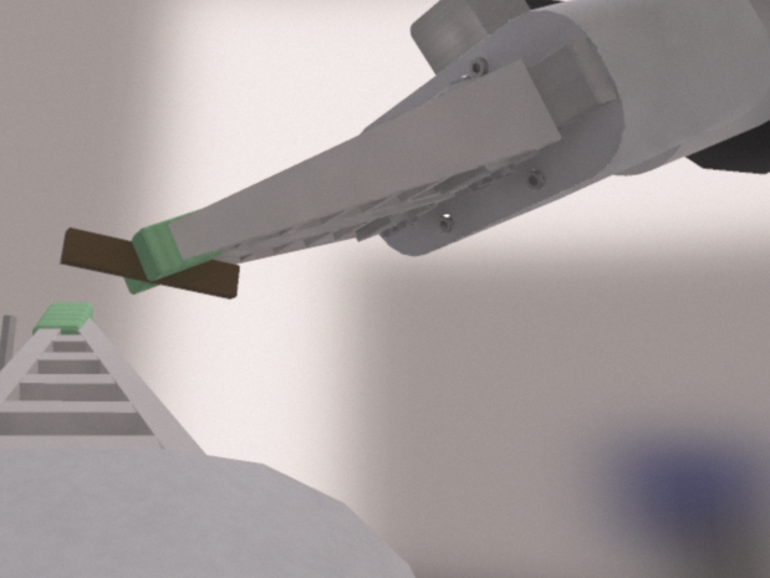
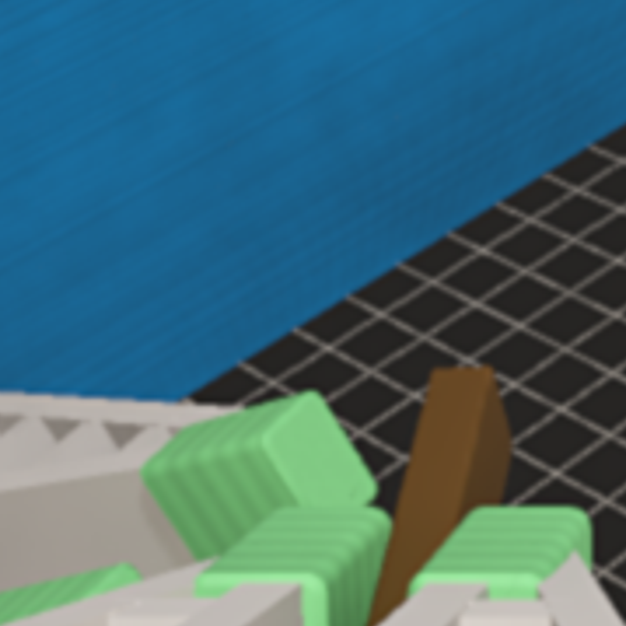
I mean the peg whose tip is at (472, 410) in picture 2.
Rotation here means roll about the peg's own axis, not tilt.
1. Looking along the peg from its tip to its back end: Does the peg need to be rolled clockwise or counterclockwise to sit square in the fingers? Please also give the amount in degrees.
Counterclockwise, 4°
